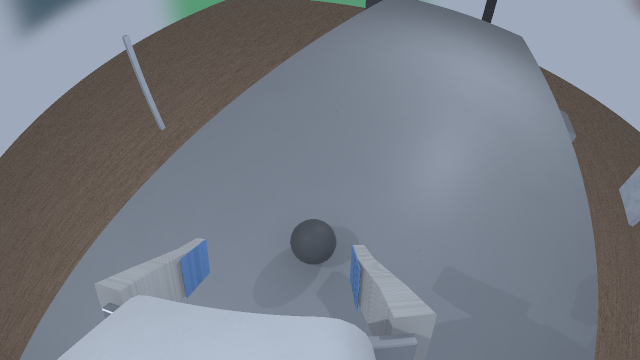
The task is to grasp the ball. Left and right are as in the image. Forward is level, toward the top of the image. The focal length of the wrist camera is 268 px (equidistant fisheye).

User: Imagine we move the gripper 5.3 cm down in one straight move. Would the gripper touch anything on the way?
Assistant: No.

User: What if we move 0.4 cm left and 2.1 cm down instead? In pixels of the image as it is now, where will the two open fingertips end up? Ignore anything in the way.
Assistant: (213, 267) and (340, 274)

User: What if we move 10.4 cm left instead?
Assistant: (93, 240) and (182, 255)

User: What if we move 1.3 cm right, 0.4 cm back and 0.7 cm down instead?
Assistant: (229, 267) and (371, 272)

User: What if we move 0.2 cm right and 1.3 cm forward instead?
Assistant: (215, 237) and (353, 242)
